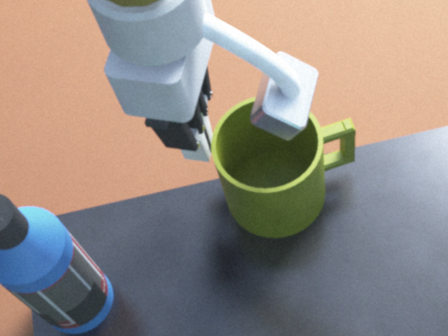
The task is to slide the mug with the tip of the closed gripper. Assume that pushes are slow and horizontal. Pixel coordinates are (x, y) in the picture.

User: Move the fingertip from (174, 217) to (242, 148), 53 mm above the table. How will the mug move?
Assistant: It slides, and turns clockwise by about 30° (seen from above).
